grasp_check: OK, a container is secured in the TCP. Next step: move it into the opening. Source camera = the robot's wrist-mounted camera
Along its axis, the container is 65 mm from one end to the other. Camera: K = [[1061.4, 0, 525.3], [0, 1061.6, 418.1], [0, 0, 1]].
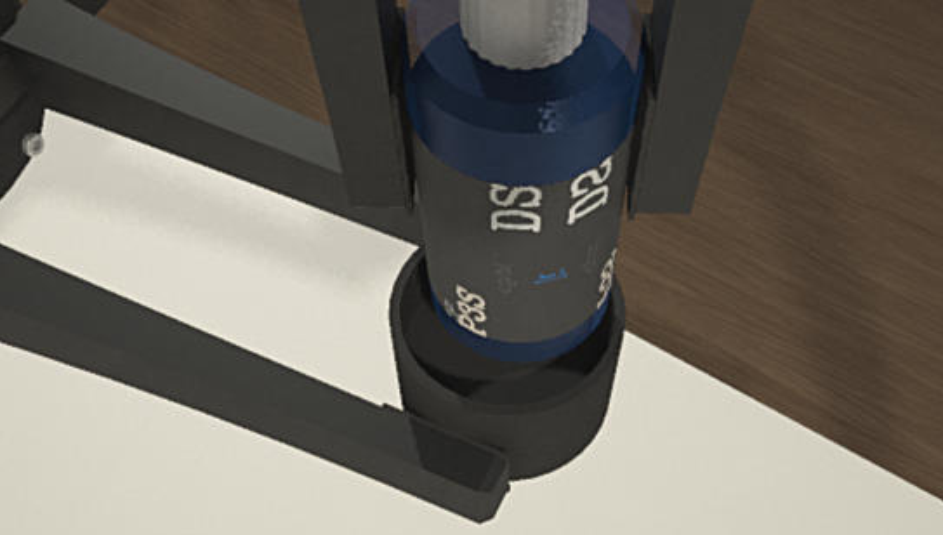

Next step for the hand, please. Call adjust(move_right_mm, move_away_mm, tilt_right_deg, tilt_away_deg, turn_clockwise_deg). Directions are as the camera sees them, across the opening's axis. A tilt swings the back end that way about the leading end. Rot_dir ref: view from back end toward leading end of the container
adjust(-1.8, -2.1, 1, 2, 0)

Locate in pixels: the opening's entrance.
(507, 309)

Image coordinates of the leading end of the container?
(520, 291)

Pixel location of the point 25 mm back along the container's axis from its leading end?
(521, 186)

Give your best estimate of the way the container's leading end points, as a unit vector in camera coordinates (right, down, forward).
[-0.01, 0.43, 0.90]

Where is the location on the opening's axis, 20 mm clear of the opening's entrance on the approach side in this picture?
(510, 228)

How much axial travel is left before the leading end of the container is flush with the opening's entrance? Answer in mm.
2.1 mm

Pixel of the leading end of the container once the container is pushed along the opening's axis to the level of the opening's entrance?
(520, 298)

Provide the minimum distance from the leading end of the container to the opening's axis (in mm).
2.7
